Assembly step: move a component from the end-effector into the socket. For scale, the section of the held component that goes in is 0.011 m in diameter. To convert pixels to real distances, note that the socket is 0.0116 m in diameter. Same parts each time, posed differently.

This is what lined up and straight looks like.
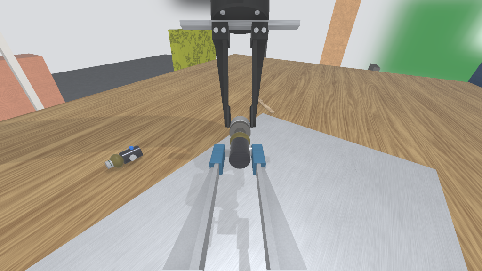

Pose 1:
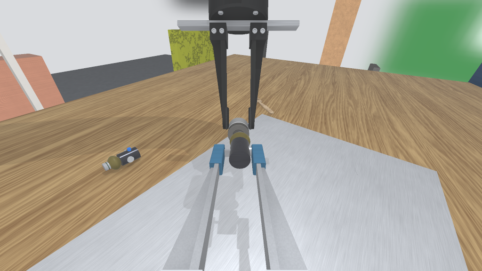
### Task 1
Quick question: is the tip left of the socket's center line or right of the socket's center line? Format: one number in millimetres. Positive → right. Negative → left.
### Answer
2
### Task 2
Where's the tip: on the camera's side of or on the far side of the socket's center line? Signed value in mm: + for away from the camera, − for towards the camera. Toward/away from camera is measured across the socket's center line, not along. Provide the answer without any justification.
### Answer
-1
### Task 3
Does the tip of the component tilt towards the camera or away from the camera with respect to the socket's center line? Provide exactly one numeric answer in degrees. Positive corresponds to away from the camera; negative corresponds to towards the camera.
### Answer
0
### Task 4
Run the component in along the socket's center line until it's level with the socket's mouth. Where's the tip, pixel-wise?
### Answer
(240, 134)

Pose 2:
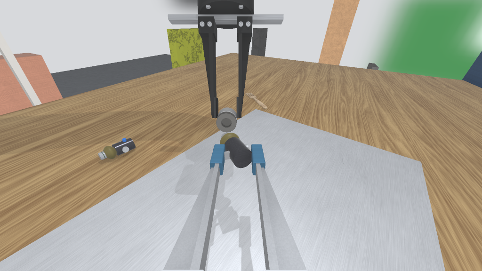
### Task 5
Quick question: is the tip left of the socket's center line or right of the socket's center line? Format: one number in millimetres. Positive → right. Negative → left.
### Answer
2
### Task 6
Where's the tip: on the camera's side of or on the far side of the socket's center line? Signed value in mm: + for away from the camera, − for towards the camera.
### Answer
7
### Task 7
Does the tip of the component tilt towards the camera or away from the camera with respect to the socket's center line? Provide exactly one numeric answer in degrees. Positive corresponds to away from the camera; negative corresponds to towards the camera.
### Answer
6
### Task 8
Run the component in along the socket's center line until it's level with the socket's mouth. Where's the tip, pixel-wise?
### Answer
(227, 128)

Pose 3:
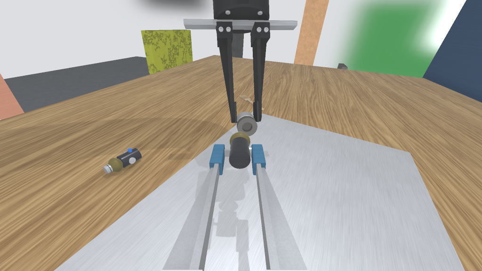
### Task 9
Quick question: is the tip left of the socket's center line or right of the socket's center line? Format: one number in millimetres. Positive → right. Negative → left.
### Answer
-11
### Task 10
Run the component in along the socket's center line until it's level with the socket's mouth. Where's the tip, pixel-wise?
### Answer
(238, 129)

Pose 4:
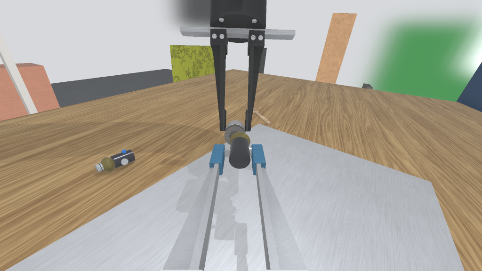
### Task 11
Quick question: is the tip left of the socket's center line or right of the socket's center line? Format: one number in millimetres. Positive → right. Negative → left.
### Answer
5
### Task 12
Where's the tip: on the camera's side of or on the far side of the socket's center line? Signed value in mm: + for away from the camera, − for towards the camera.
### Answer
-3
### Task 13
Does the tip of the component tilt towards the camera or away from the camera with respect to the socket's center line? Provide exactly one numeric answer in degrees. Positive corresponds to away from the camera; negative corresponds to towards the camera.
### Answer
-5
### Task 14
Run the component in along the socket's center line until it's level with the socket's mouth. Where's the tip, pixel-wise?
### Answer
(240, 134)
